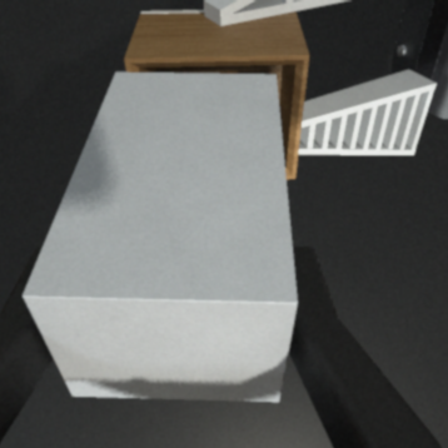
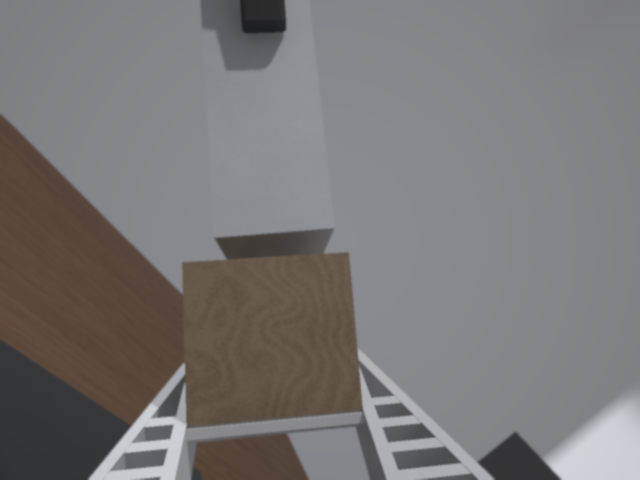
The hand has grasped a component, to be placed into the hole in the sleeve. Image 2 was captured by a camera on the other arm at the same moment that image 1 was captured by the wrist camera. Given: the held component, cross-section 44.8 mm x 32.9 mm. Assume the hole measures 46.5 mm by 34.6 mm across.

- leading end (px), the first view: (198, 127)
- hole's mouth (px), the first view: (218, 124)
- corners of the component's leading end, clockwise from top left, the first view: (115, 71), (276, 73), (267, 175), (133, 172)
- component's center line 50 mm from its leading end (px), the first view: (183, 237)
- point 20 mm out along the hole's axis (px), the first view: (217, 158)
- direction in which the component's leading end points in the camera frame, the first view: [0.03, -0.76, 0.65]
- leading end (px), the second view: (275, 250)
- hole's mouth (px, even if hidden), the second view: (267, 270)
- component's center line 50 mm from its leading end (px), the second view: (263, 105)
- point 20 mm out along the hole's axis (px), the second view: (264, 206)
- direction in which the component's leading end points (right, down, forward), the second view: [0.10, 0.97, -0.21]
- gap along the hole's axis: 7 mm
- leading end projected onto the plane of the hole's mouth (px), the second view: (277, 272)
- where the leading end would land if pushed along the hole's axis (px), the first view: (199, 116)
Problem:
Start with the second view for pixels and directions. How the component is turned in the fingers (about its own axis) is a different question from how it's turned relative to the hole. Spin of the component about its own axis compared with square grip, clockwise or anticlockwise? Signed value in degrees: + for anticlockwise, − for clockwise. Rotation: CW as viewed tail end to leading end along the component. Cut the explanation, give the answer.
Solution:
0
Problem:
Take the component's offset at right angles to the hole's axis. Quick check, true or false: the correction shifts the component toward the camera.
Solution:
True
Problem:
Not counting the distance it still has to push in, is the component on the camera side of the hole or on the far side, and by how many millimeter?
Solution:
On the far side, 6 mm.
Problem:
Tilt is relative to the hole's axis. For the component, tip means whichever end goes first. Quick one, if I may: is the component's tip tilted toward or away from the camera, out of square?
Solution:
Toward
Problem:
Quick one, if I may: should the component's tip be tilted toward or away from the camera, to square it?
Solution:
Away
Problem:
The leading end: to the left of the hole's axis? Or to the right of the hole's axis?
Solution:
right
